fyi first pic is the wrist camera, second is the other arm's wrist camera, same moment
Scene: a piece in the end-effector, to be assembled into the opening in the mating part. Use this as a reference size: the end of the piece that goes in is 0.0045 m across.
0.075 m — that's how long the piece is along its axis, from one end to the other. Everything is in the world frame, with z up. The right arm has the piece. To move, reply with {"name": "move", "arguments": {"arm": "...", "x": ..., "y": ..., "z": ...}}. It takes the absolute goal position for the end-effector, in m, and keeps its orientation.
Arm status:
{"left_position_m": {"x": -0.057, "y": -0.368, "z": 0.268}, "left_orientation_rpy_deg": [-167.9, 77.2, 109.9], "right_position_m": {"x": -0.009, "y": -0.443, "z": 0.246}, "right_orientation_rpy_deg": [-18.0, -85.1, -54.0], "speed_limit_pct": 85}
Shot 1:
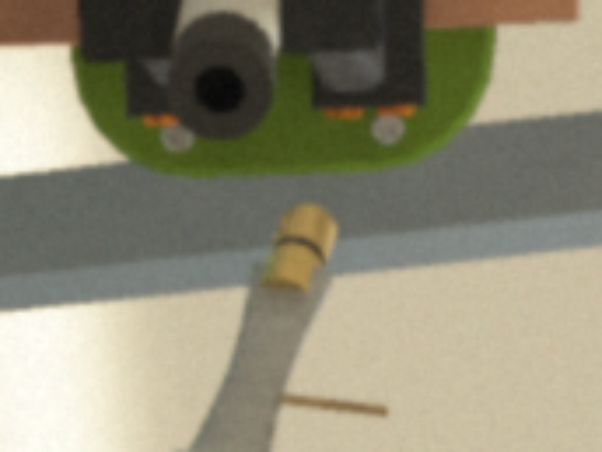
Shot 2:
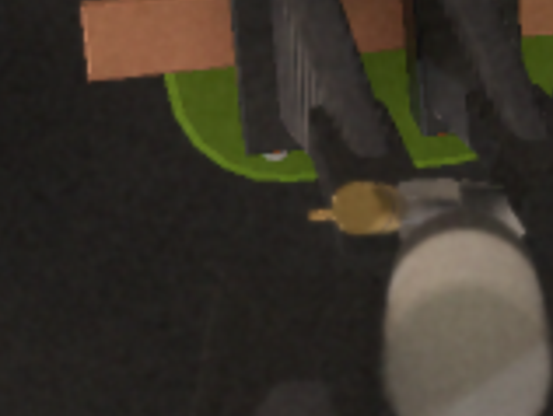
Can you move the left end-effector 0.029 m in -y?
{"name": "move", "arguments": {"arm": "left", "x": -0.057, "y": -0.397, "z": 0.268}}
